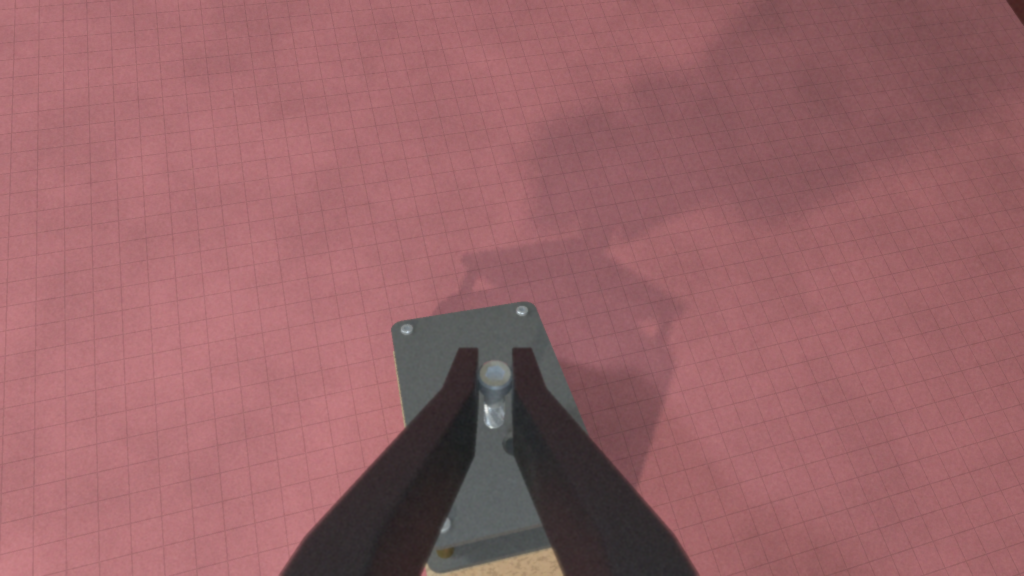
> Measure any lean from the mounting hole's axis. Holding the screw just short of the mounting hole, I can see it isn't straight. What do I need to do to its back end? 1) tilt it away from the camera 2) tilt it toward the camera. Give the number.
1

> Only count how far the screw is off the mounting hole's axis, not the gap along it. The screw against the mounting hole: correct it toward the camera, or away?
toward the camera

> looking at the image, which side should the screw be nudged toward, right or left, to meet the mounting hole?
right

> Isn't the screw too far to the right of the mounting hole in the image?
No

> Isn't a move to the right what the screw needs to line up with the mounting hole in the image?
Yes
